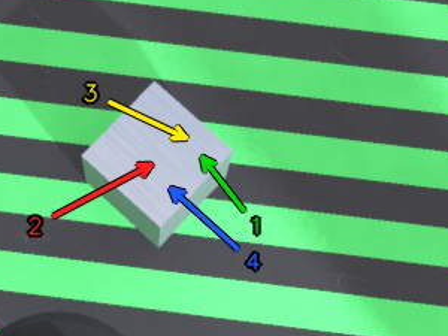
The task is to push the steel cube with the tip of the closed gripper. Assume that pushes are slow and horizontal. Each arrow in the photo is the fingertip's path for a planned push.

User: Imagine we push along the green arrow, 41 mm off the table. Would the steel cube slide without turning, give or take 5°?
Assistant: No
